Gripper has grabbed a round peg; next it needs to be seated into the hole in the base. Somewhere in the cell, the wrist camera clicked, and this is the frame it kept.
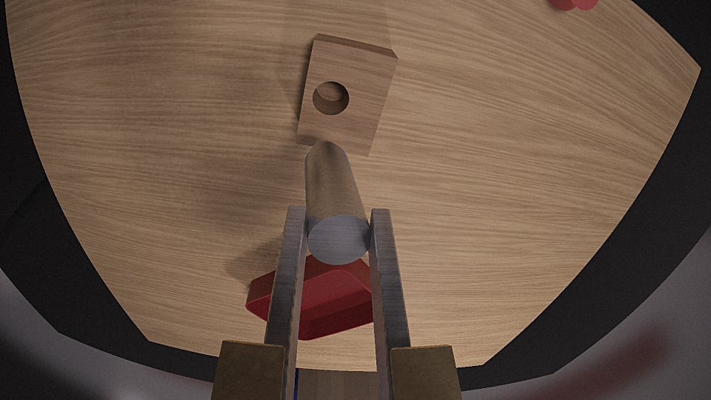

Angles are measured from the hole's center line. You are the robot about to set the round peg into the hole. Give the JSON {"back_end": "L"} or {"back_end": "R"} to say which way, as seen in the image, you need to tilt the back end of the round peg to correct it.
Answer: {"back_end": "L"}
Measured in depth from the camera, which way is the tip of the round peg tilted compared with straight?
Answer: Away from the camera
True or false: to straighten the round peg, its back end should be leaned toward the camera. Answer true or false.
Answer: false
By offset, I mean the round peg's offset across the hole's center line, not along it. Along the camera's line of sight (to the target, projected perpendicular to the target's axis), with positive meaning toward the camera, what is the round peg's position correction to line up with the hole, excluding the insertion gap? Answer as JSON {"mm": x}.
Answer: {"mm": 17.1}
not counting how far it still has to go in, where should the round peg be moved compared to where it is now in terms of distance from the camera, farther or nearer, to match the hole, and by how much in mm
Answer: nearer, 17.1 mm
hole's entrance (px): (330,98)
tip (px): (324,153)
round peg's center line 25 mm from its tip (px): (327,170)
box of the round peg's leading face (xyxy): [310, 140, 338, 165]
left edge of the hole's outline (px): (312,96)
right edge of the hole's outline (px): (349,100)
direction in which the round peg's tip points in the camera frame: [-0.15, -0.53, 0.84]
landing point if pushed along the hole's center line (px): (328,118)
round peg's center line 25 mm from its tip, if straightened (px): (322,175)
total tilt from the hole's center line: 10°
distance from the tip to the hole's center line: 17.1 mm
